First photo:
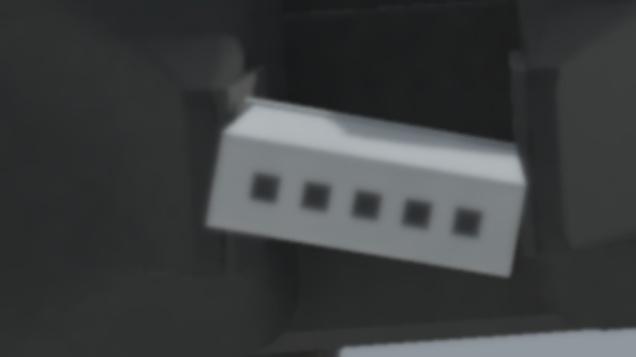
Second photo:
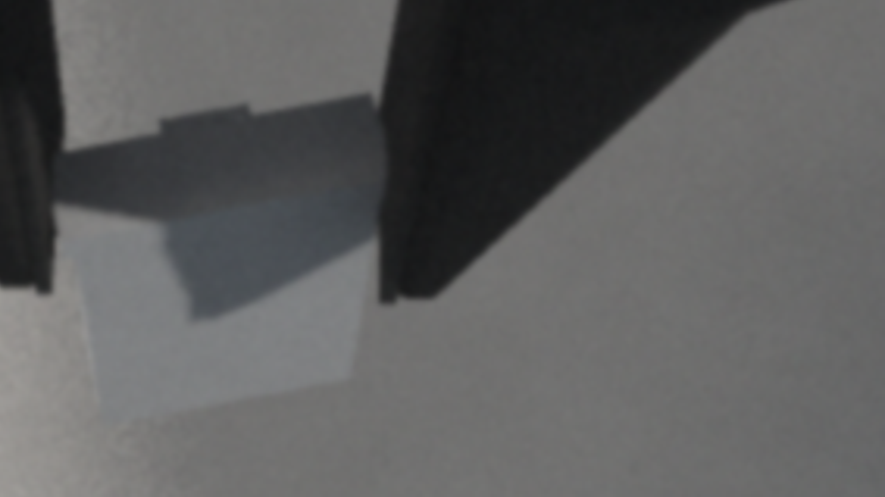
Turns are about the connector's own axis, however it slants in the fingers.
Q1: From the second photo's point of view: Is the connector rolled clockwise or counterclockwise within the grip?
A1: counterclockwise
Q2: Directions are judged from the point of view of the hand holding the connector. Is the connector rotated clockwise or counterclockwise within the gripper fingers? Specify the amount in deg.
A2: counterclockwise, 14 degrees
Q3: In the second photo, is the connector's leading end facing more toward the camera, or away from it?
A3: away
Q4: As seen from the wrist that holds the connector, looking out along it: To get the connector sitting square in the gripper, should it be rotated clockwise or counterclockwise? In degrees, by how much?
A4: clockwise, 14 degrees
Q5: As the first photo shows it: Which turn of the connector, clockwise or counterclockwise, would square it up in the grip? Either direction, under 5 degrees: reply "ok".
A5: counterclockwise
